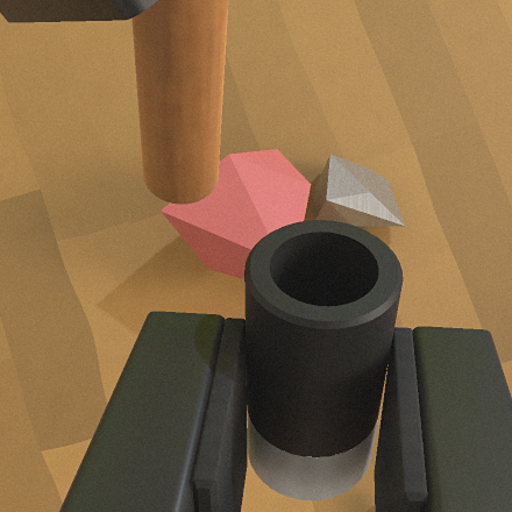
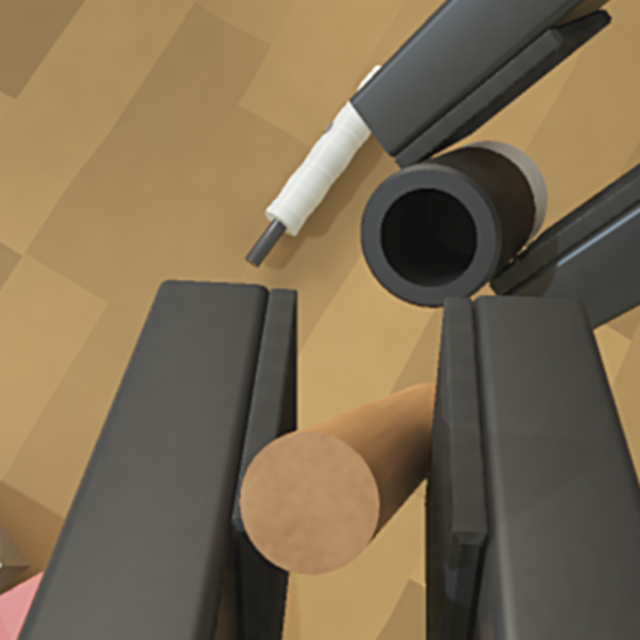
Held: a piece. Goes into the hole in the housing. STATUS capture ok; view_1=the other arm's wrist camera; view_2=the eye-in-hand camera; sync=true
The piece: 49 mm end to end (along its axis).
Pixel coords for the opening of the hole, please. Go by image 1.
(324, 267)
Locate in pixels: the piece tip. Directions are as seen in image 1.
(181, 173)
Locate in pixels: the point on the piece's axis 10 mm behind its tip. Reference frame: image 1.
(180, 87)
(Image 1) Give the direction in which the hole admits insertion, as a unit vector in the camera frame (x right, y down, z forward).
[-0.04, 0.68, 0.73]
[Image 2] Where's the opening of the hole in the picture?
(428, 237)
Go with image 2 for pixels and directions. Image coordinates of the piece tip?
(428, 419)
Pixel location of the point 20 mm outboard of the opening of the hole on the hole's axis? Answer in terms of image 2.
(351, 285)
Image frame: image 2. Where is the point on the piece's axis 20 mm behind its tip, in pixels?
(397, 441)
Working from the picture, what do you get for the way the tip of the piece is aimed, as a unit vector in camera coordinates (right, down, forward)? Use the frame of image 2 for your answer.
[0.21, 0.03, 0.98]
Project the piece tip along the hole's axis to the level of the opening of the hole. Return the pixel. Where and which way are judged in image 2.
(431, 415)
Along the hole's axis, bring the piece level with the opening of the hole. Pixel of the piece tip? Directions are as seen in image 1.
(181, 183)
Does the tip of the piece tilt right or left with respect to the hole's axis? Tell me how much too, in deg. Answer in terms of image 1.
4 degrees left
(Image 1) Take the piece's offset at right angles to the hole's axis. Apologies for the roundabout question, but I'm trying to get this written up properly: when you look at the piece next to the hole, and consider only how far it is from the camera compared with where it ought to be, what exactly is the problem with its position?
It's too far from the camera
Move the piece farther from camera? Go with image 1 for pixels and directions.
No
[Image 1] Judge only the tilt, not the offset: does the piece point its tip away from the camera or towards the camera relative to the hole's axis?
Away
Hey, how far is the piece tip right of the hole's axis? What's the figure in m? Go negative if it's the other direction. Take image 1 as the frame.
-0.011
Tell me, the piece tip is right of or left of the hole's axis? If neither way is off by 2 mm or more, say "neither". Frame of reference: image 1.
Left
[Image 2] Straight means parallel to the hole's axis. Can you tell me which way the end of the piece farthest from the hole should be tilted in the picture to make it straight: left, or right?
Left
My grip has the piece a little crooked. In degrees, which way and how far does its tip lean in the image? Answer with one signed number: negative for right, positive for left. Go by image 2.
8°
